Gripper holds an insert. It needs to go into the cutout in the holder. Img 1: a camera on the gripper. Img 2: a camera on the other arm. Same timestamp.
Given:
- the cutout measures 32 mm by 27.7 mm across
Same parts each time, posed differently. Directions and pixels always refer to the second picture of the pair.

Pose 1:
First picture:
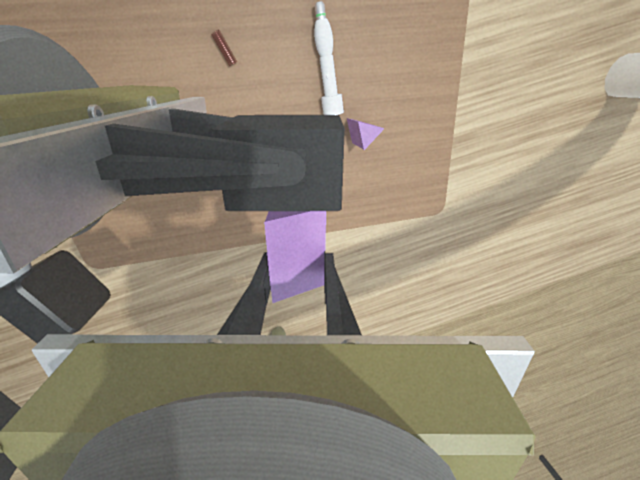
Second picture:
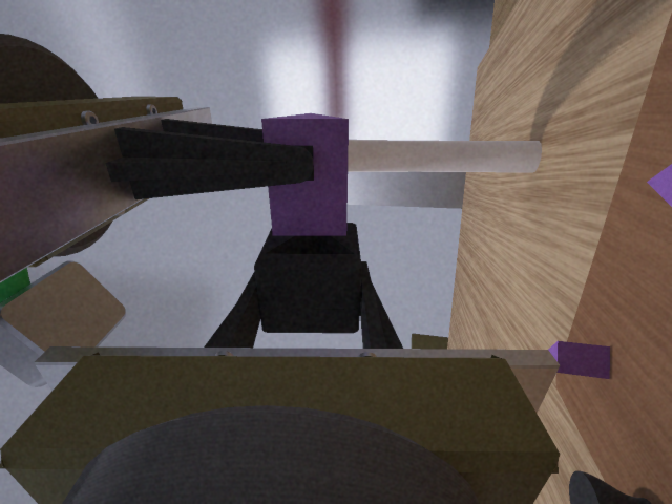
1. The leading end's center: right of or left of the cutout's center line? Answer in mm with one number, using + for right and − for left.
0.0
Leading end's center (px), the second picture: (311, 227)

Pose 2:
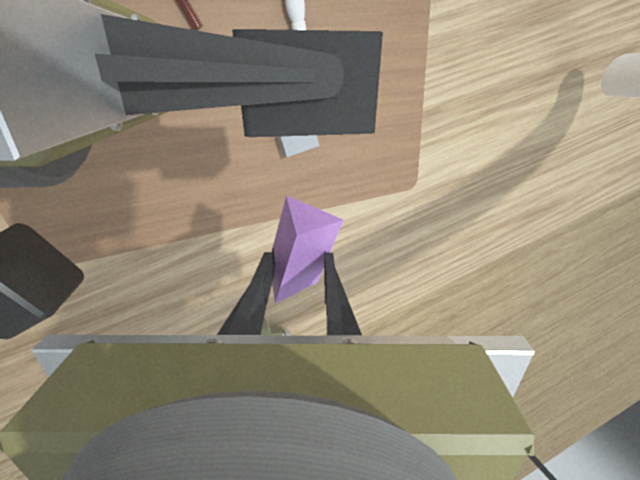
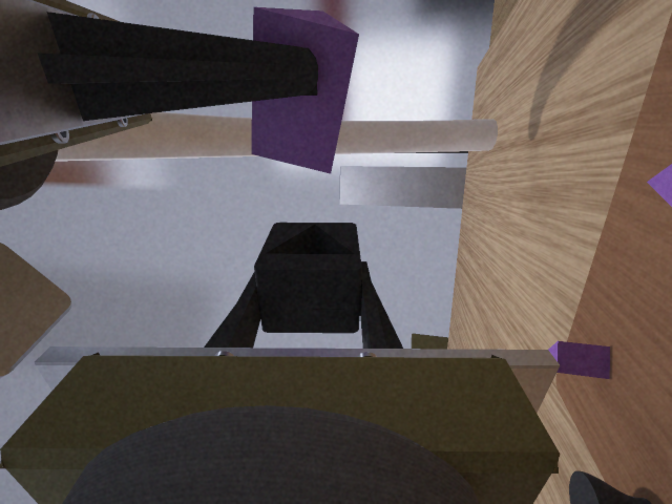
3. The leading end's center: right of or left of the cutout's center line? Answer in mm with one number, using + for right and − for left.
-4.0
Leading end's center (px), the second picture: (296, 154)

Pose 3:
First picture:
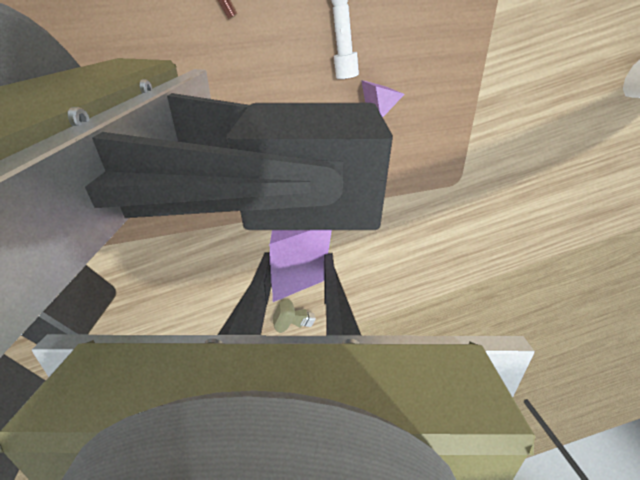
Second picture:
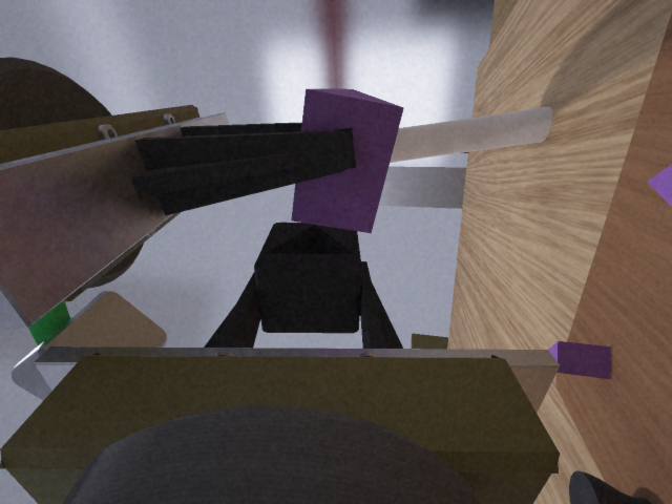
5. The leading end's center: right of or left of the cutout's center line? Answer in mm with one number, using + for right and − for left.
+7.5
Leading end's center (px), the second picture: (332, 216)
